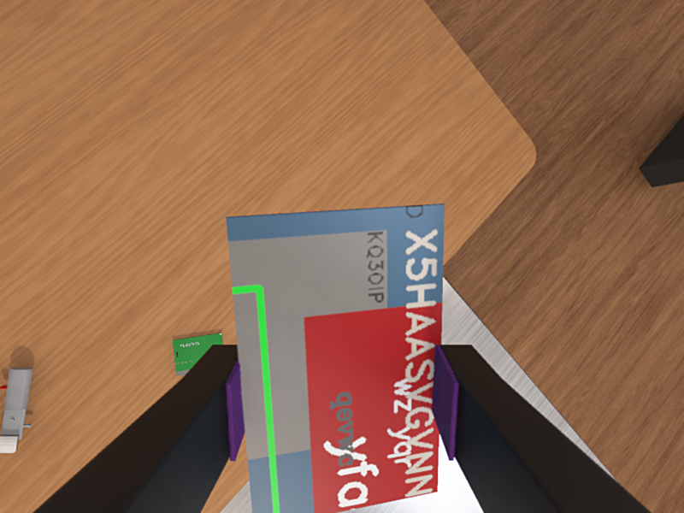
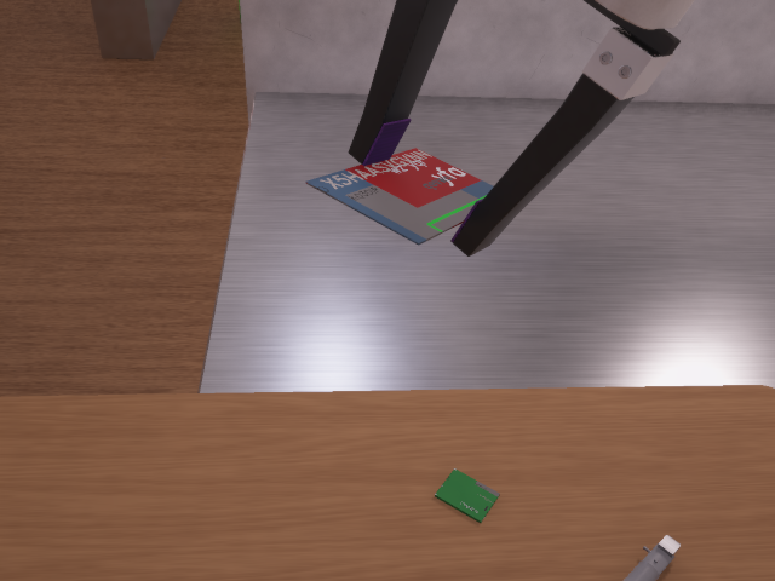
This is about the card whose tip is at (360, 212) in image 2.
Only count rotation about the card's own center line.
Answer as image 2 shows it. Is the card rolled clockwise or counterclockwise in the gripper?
counterclockwise

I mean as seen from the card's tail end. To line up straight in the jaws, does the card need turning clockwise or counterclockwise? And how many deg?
counterclockwise, 13 deg

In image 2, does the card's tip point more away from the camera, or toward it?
toward

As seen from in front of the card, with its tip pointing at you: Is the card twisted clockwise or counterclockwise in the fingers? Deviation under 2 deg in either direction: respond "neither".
counterclockwise
